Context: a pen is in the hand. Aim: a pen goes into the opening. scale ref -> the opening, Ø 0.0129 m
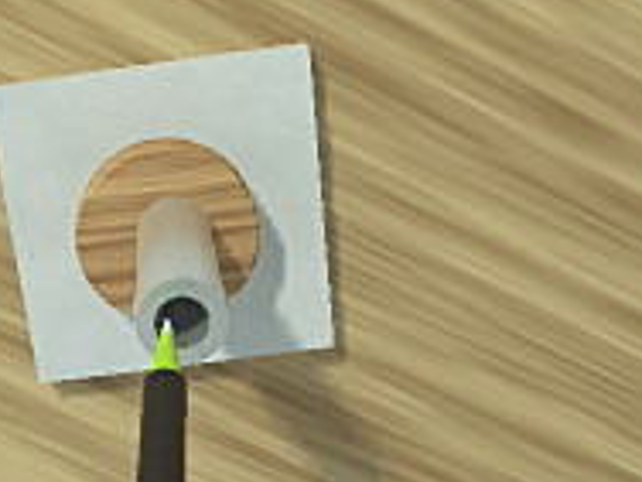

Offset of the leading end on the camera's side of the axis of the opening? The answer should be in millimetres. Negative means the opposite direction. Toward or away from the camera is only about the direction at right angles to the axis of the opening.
5
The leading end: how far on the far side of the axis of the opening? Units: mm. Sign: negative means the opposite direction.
-5
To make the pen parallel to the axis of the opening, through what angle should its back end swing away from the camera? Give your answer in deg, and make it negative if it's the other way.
-14.5
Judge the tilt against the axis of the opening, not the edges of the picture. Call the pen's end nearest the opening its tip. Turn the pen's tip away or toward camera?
away
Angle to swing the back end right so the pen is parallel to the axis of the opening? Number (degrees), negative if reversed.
3.5
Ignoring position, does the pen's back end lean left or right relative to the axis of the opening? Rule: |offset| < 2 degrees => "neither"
Left
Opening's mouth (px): (182, 322)
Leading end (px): (167, 320)
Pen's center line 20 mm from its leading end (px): (165, 381)
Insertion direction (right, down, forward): [0.00, -0.32, 0.95]
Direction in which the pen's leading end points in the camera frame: [0.04, -0.55, 0.83]
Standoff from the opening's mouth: 10 mm
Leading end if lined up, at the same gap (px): (183, 341)
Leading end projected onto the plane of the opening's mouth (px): (166, 303)
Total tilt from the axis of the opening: 14.9 degrees
